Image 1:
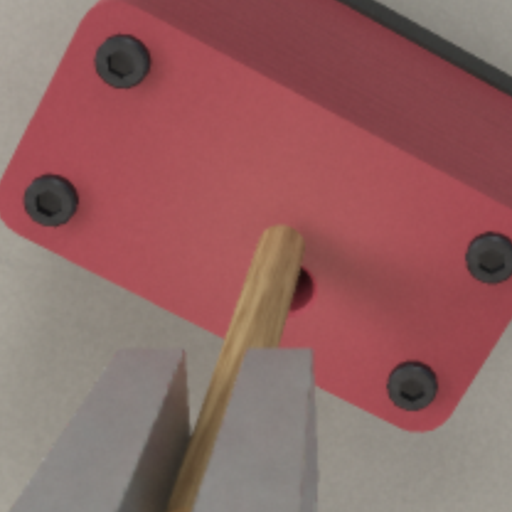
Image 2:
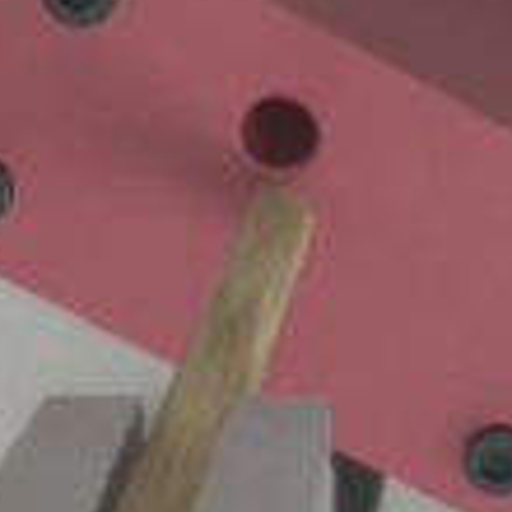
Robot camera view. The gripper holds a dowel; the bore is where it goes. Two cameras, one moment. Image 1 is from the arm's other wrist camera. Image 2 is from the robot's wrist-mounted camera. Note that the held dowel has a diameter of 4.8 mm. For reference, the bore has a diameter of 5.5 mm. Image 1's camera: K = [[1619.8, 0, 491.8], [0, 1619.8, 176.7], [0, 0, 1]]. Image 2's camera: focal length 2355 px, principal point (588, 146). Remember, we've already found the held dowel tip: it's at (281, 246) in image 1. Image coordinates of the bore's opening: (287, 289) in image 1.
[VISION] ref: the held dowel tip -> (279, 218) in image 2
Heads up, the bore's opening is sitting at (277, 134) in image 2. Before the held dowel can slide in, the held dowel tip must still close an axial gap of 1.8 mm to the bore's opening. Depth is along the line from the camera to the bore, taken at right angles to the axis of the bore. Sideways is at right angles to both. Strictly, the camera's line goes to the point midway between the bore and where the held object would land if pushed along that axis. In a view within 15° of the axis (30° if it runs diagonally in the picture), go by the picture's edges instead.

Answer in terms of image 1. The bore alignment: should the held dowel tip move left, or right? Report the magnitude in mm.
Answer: Right, 1.9 mm
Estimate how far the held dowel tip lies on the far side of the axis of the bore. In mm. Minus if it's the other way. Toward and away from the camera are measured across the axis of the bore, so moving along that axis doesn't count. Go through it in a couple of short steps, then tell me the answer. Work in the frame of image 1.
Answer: Image 1: tip at (281, 246), bore at (287, 289)
Image 2: tip at (279, 218), bore at (277, 134)
Let g be the gap along the axis, d the offset away from image 1's camera, and s the offset to the right in image 1
s ≈ -1.9 mm
In image 1 it looks -4.1 mm out along the axis: 0.41 g + 0.91 d + 0.01 s = -4.1
In image 2 it looks 5.4 mm out along the axis: 0.34 g - 0.94 d + 0.07 s = 5.4
Solving: g = 1.7 mm, d = -5.3 mm
=> -5.3
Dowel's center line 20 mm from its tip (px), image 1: (255, 333)
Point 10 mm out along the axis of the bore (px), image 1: (275, 329)
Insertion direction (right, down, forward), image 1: [0.00, -0.33, 0.94]
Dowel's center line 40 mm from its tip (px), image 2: (188, 454)
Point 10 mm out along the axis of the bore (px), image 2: (258, 182)
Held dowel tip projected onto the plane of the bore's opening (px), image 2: (282, 209)
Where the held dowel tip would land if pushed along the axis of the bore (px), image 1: (284, 240)
